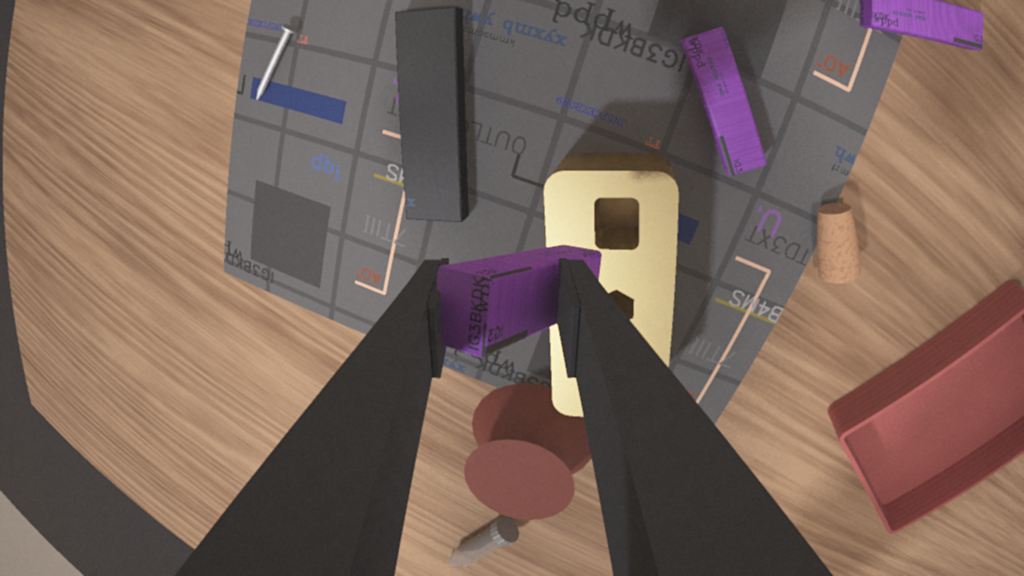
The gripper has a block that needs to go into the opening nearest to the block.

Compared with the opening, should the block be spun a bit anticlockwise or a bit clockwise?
anticlockwise

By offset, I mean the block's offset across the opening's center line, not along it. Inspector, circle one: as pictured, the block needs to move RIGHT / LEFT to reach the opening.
Right

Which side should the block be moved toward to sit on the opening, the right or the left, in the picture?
right

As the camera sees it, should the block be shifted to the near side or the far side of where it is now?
the near side

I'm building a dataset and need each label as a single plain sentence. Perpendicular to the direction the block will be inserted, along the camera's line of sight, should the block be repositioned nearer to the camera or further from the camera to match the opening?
It should be repositioned nearer to the camera.

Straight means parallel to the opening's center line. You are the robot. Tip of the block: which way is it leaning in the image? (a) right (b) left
a

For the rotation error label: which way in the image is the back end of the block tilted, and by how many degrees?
Left, 20°

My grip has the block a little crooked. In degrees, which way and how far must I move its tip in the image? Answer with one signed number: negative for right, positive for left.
20°

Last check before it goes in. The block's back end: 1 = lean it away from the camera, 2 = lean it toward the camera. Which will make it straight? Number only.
1

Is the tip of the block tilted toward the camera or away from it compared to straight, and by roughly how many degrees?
Away from the camera, 11°
